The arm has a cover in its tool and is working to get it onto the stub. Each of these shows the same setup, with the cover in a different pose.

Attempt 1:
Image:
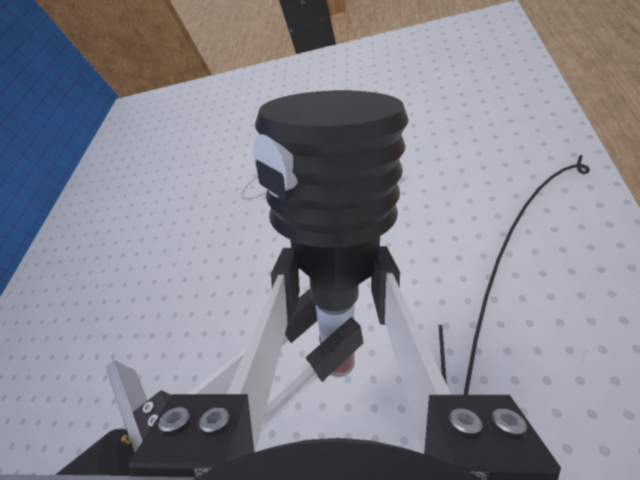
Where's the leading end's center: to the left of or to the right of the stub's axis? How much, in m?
0.000 m
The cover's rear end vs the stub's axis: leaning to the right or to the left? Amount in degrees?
Right, 2°
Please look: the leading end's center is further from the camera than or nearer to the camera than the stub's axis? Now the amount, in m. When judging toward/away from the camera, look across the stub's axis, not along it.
0.000 m
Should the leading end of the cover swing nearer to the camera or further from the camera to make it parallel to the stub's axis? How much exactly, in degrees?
Further, 11°
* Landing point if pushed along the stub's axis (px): (334, 297)

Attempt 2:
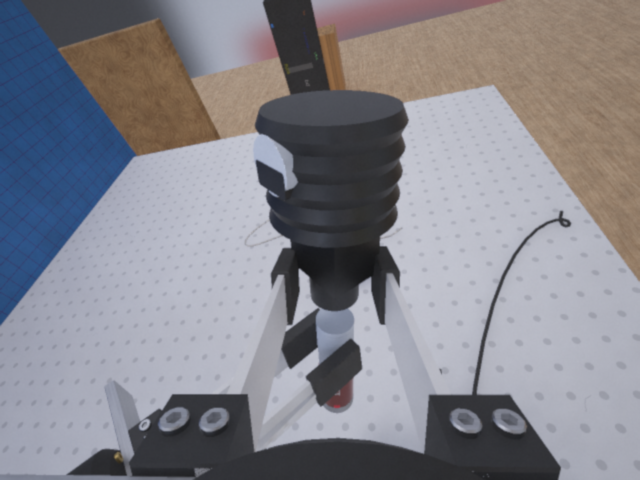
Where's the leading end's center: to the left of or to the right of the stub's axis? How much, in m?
0.000 m
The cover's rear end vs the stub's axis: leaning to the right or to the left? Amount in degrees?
0°
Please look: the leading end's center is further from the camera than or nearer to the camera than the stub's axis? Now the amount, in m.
0.000 m
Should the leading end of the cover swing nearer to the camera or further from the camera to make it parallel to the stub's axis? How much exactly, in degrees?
0°
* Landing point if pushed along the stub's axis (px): (335, 318)

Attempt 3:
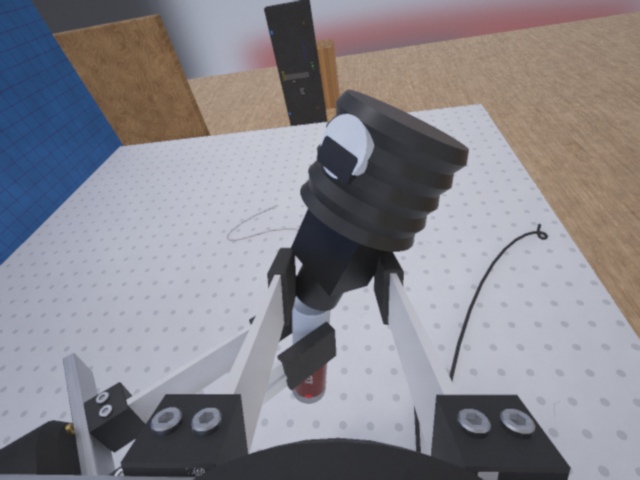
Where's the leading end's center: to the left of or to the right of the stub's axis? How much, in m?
Right, 0.002 m
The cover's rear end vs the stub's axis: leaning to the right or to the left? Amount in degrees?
Right, 20°
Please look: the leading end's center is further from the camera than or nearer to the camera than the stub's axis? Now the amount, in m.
Nearer, 0.005 m
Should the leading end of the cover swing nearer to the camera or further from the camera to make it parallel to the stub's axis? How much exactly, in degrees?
Further, 2°
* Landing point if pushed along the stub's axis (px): (314, 307)

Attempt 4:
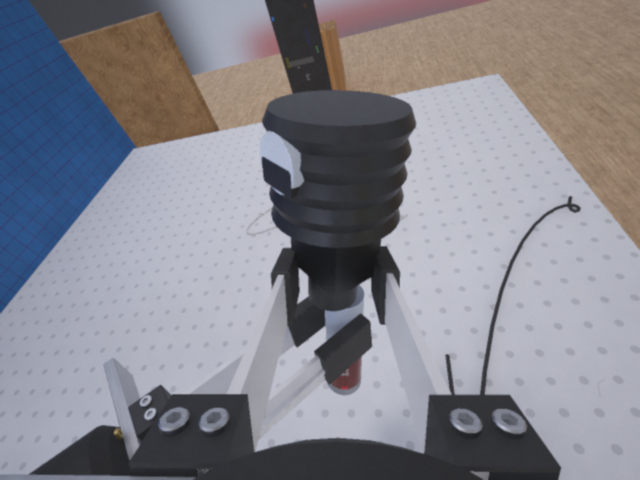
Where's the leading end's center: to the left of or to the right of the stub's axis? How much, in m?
Left, 0.007 m
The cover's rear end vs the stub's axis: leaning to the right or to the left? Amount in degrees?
Right, 3°
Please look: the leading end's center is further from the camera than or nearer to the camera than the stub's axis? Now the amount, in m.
Nearer, 0.003 m
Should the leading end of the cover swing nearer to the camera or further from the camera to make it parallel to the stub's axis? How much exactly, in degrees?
0°
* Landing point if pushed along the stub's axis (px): (332, 297)

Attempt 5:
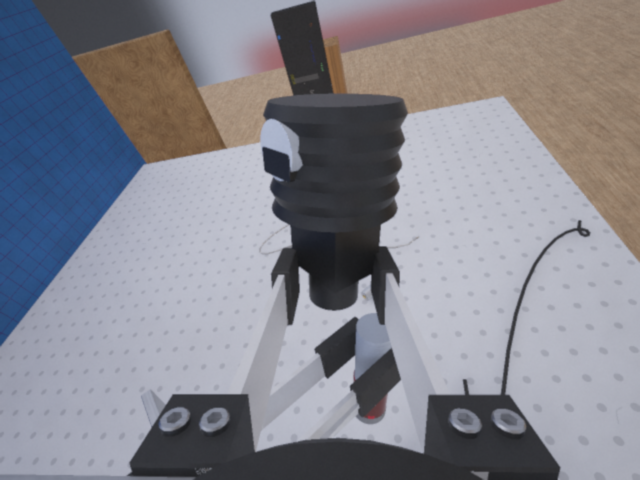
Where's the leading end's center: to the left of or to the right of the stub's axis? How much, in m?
Left, 0.024 m
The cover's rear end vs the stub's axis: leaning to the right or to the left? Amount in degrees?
Right, 1°
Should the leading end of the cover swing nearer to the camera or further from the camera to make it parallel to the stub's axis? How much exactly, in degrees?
Further, 5°
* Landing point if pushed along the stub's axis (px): (334, 325)

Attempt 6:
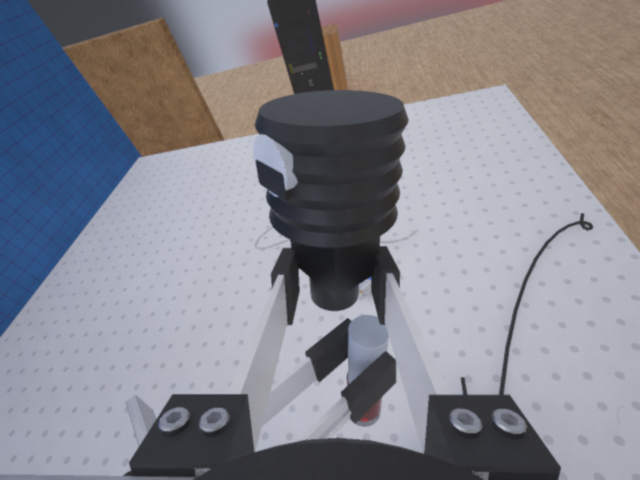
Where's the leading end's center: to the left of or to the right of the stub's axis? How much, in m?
Left, 0.019 m
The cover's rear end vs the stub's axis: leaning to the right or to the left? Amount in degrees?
0°
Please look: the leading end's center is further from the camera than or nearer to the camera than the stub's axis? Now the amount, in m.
Further, 0.008 m
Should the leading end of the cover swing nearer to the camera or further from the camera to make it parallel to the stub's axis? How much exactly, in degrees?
0°
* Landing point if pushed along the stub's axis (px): (335, 317)

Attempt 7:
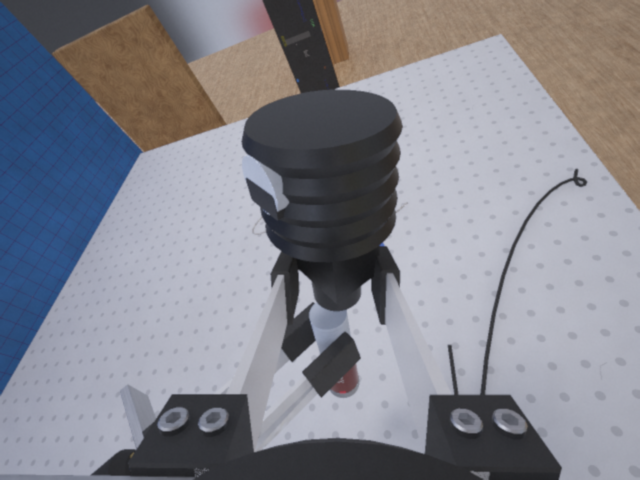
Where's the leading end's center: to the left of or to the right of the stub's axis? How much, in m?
Right, 0.008 m
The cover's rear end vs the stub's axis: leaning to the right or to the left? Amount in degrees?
Right, 3°
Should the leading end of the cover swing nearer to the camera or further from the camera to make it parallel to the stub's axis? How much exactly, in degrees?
Nearer, 2°
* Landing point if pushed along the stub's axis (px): (341, 312)

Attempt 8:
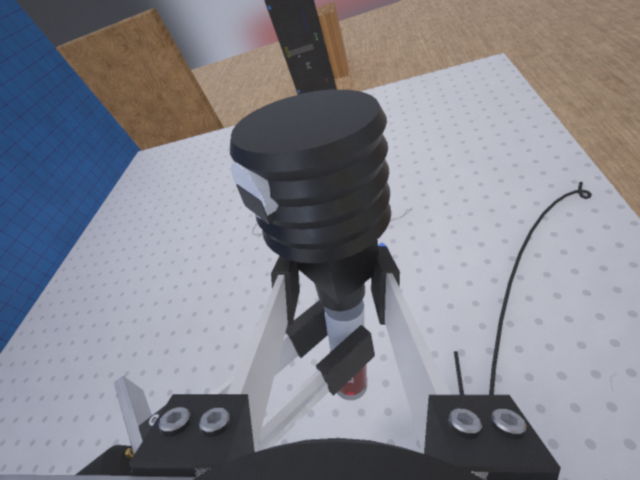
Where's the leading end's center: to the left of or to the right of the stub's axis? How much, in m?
Left, 0.001 m
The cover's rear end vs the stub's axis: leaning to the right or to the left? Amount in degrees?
Left, 5°
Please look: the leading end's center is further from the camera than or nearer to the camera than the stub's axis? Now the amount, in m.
Further, 0.003 m
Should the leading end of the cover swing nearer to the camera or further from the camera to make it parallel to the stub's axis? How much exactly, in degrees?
Nearer, 3°
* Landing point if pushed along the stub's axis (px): (342, 301)
